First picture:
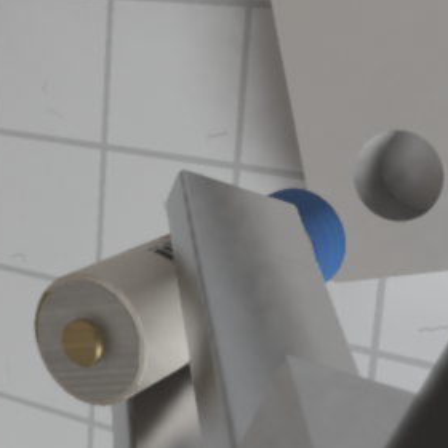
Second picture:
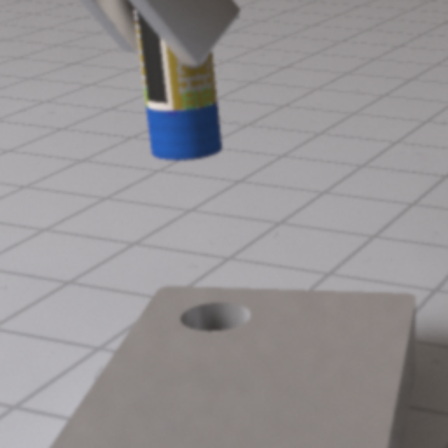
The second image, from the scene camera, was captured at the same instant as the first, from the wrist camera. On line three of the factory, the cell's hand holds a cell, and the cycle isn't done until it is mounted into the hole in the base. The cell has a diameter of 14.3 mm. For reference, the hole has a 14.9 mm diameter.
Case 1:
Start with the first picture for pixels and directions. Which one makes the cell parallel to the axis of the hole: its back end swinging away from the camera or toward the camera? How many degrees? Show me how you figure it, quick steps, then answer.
Tip at [297, 238]
50 mm back along its center line: [86, 341]
If it were straight, that would be at [95, 323]
The difference has a component of 14.4 px away from the camera
At about 7.76 px/mm, that's 14.4 / 7.76 = 1.9 mm
Its back end leans asin(1.9 / 50) = 2° that way, so its tip points toward the camera
=> 2° toward
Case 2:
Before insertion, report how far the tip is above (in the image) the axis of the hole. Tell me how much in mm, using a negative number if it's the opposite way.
-3.2
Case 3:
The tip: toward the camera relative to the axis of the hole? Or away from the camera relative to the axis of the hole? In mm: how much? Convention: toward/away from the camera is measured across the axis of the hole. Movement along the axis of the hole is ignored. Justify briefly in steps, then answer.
The first picture: tip at [297, 238], hole at [397, 176]
The second picture: tip at [187, 152], hole at [215, 316]
Let g be the gap along the axis, d the offset away from the first picture's camera, and s the offset downward in the first picture
s ≈ 3.2 mm
In the first picture it looks 15.3 mm out along the axis: 0.35 g + 0.94 d - 0.02 s = 15.3
In the second picture it looks 33.9 mm out along the axis: 0.91 g + 0.41 d + 0.02 s = 33.9
Solving: g = 35.8 mm, d = 3.0 mm
=> 3.0 mm away
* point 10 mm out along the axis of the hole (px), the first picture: [375, 184]
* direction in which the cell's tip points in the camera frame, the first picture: [0.59, -0.21, 0.78]
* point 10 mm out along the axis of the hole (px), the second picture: [212, 273]
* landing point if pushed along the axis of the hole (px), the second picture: [200, 311]
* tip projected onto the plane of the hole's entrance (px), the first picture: [388, 200]
